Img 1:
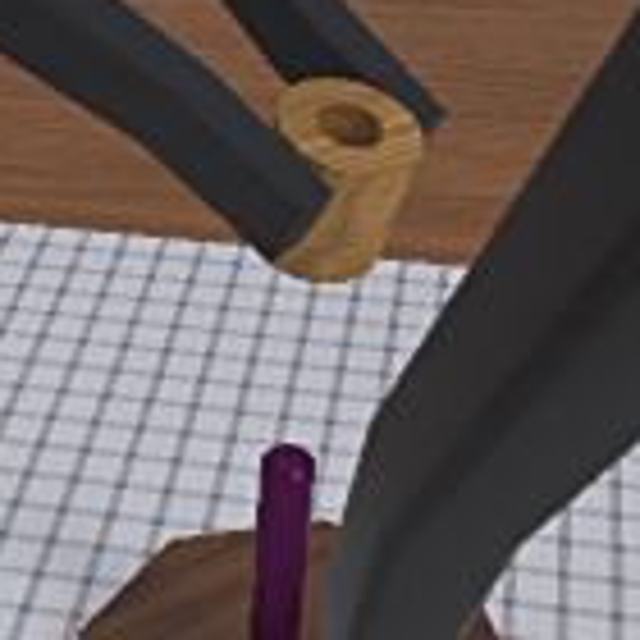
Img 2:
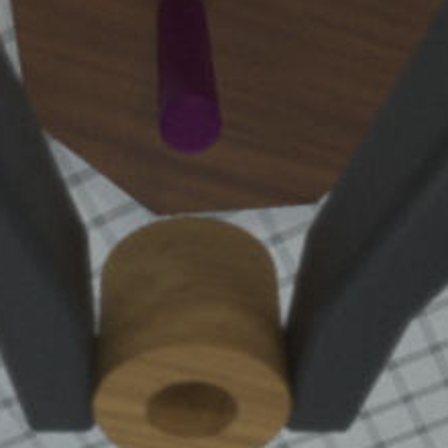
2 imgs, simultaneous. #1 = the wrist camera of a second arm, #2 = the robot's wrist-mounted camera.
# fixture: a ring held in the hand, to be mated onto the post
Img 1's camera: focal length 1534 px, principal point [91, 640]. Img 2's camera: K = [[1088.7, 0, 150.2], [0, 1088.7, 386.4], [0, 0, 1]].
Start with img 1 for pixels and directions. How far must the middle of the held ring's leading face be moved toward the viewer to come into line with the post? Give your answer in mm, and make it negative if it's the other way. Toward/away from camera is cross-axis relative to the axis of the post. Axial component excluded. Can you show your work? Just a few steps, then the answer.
Img 1: leading end at [311, 236], post at [288, 457]
Img 2: leading end at [188, 281], post at [190, 127]
Let g be the gap along the axis, d the offset away from img 1's camera, and s the offset to the right in img 1
s ≈ 0.8 mm
In img 1 it looks 35.9 mm out along the axis: 0.79 g + 0.61 d = 35.9
In img 2 it looks -1.9 mm across the axis (right is positive): 0.89 d + 0.45 s = -1.9
Solving: g = 47.4 mm, d = -2.5 mm
=> -2.5
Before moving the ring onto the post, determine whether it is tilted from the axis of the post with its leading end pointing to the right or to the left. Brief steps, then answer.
Leading end at [311, 236]
20 mm back along its center line: [347, 134]
If it were straight, that would be at [320, 120]
The difference has a component of 27.5 px to the right
At about 6.57 px/mm, that's 27.5 / 6.57 = 4.2 mm
Its rear end leans asin(4.2 / 20) = 12° that way, so its leading end points to the left
=> Left
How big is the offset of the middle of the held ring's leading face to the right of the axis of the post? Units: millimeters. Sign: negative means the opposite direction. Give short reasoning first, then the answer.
Leading end at [311, 236], post at [288, 457]
Gap along the axis ≈ 47.4 mm
Pushed straight on, it lands at [291, 465]
Its miss has a component of 4.2 px to the right
Scale that way ≈ 5.42 px/mm
Offset = 4.2 / 5.42 = 0.8 mm
=> +0.8
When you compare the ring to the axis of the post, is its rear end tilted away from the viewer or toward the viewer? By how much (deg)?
Toward, 8°
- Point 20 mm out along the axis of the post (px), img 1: [295, 367]
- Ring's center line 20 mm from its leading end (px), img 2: [191, 400]
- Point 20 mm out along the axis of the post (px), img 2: [194, 179]
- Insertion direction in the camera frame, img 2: [0.00, -0.58, 0.82]
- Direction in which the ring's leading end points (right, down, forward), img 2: [0.01, -0.76, 0.64]
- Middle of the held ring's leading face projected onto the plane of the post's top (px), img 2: [179, 139]
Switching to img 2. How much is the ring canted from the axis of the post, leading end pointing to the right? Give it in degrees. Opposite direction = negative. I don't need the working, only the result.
+2
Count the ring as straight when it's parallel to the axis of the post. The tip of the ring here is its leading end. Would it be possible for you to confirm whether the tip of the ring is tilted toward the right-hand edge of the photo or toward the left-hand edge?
It is tilted toward the right-hand edge.
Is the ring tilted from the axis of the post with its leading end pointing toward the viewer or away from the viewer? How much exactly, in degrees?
Toward, 14°
